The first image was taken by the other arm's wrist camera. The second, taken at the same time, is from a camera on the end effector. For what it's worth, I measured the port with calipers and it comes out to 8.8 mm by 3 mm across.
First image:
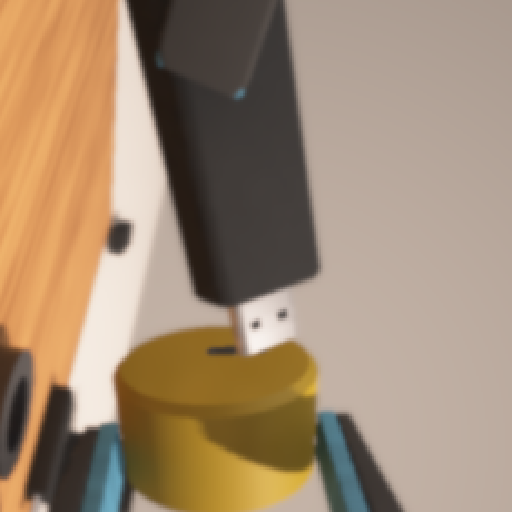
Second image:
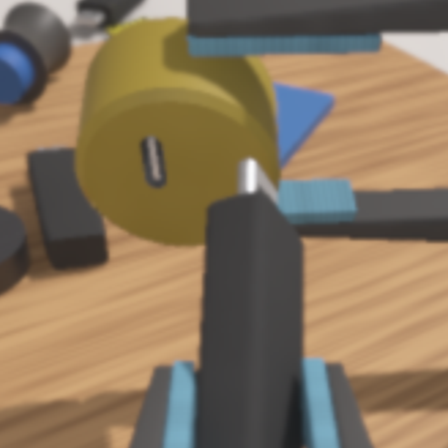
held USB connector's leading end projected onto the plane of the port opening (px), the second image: (257, 144)
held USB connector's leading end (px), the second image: (258, 179)

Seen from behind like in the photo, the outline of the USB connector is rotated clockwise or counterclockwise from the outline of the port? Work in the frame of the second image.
counterclockwise

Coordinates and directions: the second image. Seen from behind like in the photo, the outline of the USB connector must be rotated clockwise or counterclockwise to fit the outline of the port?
clockwise

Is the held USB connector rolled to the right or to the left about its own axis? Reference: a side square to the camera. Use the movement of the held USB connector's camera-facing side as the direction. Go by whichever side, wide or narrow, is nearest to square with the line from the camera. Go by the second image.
left
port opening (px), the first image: (237, 350)

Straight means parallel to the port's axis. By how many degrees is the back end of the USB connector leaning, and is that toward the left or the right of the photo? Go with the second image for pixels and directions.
2°, toward the left.

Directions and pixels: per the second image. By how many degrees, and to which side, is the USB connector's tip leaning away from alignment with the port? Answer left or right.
2 degrees, right

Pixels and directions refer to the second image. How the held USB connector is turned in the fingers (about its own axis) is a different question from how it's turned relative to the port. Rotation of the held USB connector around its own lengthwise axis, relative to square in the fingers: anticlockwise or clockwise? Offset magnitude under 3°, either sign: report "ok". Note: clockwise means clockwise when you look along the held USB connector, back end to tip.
anticlockwise

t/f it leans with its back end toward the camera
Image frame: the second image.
false

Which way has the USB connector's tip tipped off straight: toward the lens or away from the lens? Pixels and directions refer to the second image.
Toward the lens, by 9°.
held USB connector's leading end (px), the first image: (268, 344)

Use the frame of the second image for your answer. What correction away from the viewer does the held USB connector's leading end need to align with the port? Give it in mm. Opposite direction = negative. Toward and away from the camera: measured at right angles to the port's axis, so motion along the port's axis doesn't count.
4.1

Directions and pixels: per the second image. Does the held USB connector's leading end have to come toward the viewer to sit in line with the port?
no
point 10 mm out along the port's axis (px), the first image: (234, 281)
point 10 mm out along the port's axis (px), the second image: (150, 216)
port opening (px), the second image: (153, 163)
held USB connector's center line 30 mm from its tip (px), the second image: (252, 392)
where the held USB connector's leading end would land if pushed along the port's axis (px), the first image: (268, 393)

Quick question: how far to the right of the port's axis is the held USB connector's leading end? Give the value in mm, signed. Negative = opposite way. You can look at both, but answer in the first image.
4.1

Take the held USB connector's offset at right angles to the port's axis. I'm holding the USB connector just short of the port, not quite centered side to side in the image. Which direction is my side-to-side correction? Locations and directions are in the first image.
Leftward.
